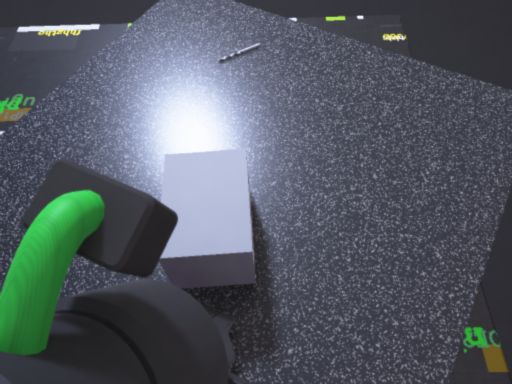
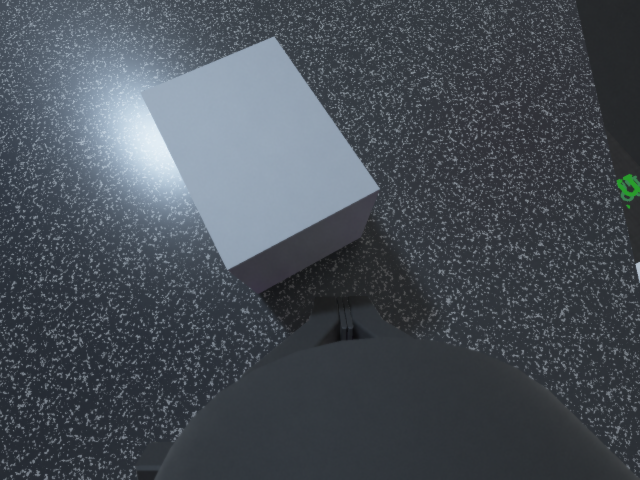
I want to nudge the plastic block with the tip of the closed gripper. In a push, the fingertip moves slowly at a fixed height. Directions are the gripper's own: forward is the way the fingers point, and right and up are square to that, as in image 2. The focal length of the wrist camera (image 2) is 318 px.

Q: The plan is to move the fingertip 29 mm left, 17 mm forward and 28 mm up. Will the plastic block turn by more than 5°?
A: Yes.

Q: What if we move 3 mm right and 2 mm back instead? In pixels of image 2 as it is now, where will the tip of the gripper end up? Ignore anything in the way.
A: (350, 316)

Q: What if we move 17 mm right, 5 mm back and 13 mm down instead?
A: (381, 345)

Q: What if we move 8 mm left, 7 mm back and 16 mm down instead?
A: (322, 356)
